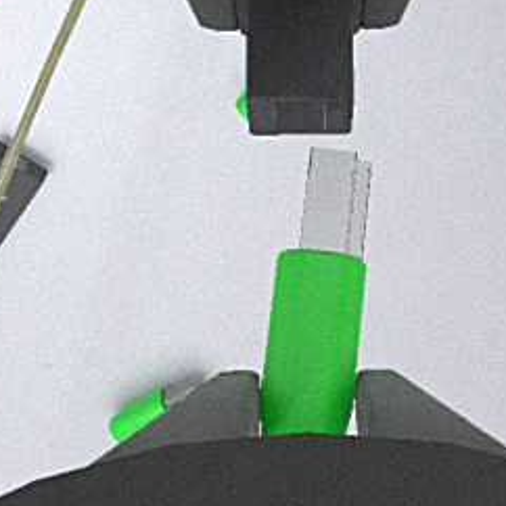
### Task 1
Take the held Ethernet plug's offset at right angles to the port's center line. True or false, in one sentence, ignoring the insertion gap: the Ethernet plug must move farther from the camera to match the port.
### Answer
False, it must not move farther from the camera.
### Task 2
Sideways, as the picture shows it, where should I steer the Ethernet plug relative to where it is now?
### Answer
Further left
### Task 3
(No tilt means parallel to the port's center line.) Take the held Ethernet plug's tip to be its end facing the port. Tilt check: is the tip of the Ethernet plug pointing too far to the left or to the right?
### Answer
right
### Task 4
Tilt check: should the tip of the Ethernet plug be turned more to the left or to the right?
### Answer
left
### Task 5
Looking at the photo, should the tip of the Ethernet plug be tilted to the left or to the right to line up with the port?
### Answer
To the left.
